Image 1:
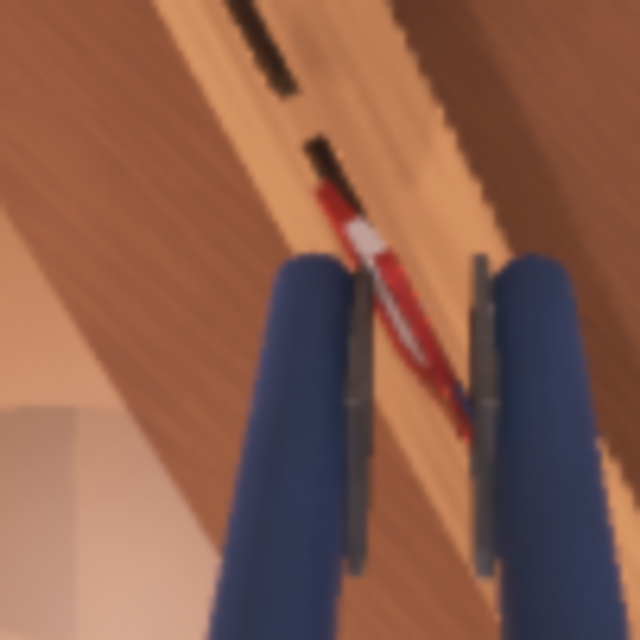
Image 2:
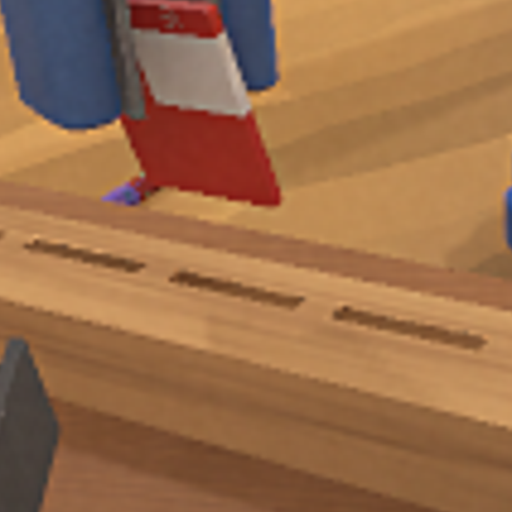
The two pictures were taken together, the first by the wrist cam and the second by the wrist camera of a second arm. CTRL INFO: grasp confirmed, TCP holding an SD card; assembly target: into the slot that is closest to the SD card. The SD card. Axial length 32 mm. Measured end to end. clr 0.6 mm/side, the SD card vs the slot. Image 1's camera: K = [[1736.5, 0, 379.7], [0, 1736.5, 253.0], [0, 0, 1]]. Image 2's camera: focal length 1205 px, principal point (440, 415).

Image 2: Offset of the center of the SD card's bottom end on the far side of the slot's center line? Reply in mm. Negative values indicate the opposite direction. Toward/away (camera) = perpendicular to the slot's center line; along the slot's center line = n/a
-0.2
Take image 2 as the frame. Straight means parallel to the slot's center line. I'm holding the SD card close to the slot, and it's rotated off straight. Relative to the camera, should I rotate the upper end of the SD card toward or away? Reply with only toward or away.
away
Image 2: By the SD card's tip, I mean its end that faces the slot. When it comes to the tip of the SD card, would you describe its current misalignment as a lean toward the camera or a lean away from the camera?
Away
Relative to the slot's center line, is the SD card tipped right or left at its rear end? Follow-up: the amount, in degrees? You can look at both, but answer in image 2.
left, 8°
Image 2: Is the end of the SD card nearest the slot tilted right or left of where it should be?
right
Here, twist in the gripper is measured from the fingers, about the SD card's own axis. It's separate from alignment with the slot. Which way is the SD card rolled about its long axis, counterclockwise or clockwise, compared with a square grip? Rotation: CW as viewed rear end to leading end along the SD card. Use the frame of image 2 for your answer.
counterclockwise
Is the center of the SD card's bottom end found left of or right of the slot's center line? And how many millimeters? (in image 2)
right, 0.4 mm
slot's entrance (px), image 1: (355, 220)
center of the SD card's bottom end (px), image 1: (362, 268)
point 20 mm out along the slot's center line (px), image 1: (367, 280)
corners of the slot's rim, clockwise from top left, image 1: (300, 144), (323, 133), (409, 294), (387, 304)
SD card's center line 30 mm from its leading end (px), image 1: (432, 352)
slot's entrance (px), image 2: (233, 288)
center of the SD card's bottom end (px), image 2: (214, 193)
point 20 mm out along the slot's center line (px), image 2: (207, 174)
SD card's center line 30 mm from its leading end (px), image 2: (142, 13)
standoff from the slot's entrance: 16.9 mm
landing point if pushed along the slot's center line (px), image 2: (236, 288)
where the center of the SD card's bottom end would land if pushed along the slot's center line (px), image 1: (353, 218)
